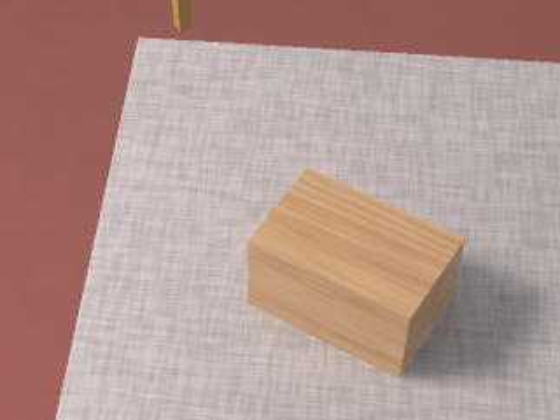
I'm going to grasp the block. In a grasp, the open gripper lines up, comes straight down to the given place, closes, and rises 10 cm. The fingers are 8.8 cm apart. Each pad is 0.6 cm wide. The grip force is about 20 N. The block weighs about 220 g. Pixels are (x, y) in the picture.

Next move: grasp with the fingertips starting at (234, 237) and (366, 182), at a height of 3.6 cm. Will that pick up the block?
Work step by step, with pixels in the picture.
Way in: clear.
The fingers overlap it by 2.0 cm from their tips.
They meet a corner or a slope.
That's too steep for friction to hold.
Answer: No
